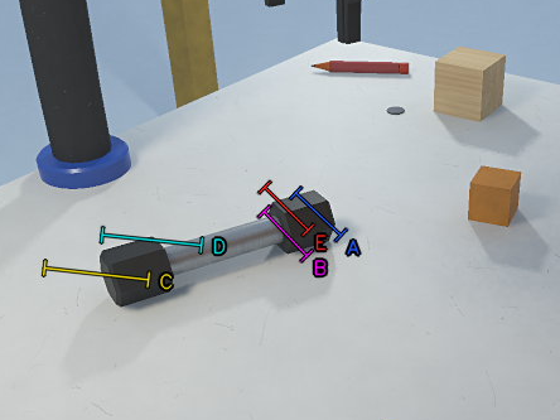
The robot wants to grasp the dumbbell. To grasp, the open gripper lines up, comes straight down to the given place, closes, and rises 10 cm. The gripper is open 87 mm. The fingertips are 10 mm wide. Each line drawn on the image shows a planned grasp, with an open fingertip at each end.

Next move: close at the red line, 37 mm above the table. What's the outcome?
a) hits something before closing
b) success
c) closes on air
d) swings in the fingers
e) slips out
e
